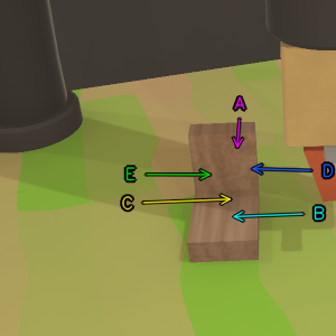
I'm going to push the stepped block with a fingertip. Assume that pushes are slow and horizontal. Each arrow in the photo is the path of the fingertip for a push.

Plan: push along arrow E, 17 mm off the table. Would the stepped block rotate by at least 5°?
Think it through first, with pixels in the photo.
The push goes from (146, 174) to (209, 174).
In the photo, it goes mostly right.
The center of mass is at (225, 194).
The push's line passes above the center of mass.
Pushing right, above the center of mass, turns it clockwise.
Answer: Yes
